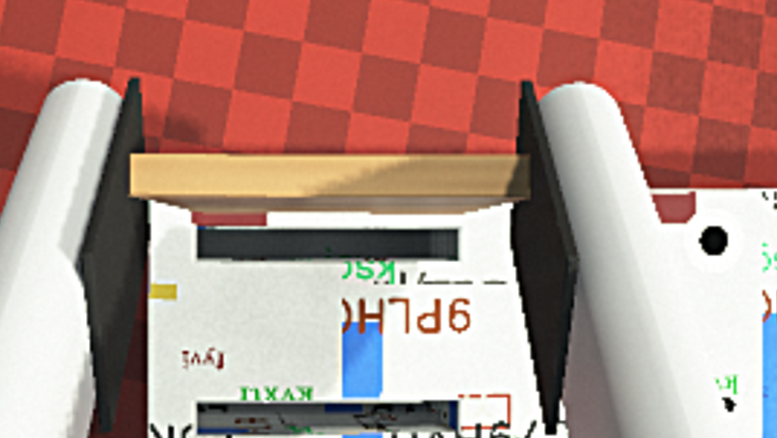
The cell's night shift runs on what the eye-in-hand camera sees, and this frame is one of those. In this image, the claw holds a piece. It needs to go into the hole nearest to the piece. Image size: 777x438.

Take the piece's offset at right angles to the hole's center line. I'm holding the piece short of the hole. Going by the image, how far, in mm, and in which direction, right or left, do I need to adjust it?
1 mm, right

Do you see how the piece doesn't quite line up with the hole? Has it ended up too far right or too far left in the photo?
It's ended up too far left.

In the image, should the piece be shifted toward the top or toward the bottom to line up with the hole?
Toward the bottom

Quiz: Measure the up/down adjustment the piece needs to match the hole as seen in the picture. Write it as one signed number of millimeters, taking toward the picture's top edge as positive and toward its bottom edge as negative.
-7 mm

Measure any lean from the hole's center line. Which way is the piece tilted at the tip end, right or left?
Right

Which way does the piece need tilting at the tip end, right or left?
Left
